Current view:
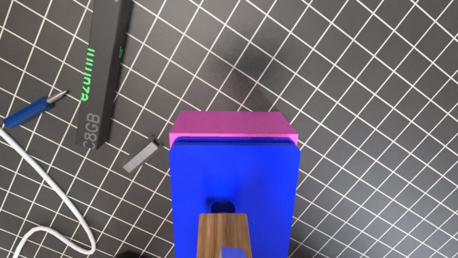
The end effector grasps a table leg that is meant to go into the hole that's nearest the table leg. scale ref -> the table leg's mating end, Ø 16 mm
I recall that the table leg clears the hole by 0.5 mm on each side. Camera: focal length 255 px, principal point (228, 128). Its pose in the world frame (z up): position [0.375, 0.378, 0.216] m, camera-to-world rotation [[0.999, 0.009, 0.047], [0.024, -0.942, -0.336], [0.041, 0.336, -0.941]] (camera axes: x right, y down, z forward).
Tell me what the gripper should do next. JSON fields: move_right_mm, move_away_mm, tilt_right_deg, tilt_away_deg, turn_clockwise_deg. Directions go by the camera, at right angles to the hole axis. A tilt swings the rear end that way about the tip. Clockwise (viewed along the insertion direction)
{"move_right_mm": 0.5, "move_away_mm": 0.0, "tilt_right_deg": 0, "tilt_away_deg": 1, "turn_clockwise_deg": 0}
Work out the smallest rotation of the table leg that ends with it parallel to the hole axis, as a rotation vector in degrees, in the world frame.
[1, 0, 0]
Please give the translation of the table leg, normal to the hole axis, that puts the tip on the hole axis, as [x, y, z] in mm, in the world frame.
[0.5, 0.0, 0.0]
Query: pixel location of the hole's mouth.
(222, 210)
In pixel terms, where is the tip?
(222, 221)
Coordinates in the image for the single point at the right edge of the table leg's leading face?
(233, 220)
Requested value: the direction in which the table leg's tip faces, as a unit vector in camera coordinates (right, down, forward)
[-0.04, -0.33, 0.94]
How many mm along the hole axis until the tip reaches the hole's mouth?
11 mm
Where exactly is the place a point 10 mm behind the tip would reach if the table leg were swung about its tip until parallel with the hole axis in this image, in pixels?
(222, 232)
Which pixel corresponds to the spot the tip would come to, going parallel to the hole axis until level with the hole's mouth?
(222, 210)
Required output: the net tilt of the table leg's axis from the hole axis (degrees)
0.6
